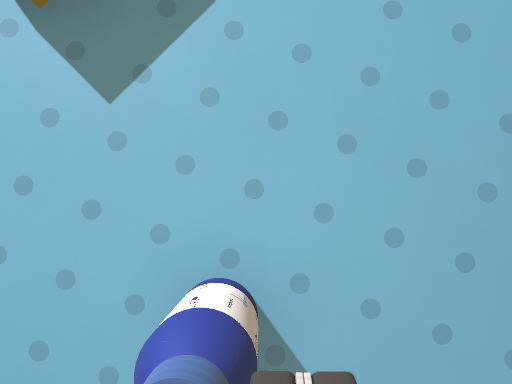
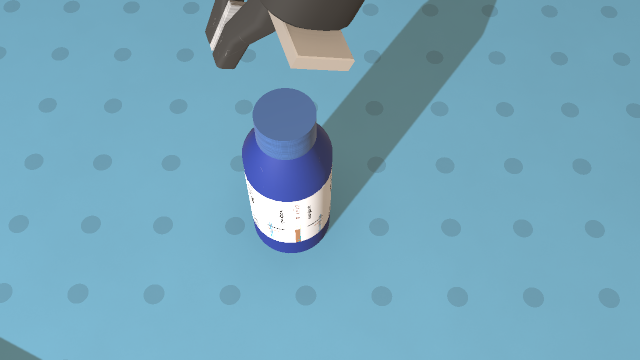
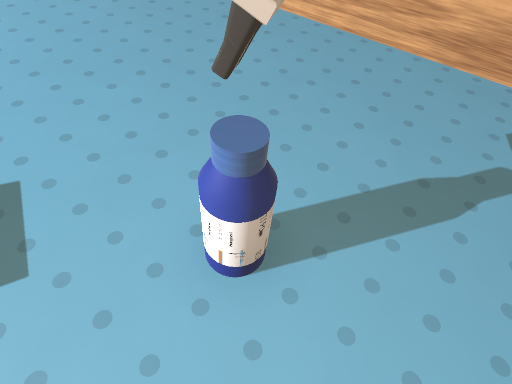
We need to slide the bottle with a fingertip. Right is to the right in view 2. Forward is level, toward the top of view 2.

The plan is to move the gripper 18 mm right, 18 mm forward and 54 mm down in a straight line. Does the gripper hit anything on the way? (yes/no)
no
